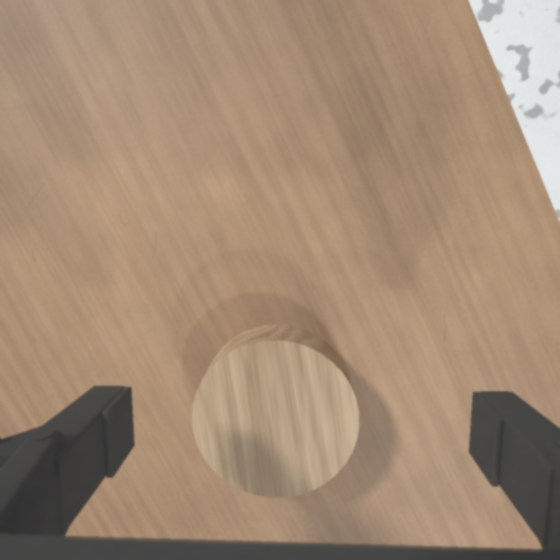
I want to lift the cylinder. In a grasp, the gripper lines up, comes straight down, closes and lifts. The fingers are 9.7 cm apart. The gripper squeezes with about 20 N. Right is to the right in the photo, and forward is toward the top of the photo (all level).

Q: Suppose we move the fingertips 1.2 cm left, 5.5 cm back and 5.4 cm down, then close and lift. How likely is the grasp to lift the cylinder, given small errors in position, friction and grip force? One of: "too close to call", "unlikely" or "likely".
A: unlikely

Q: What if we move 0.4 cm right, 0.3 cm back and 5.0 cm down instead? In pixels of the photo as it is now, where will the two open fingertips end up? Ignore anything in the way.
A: [187, 367] and [434, 371]

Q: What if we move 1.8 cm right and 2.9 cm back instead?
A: [196, 508] and [524, 516]
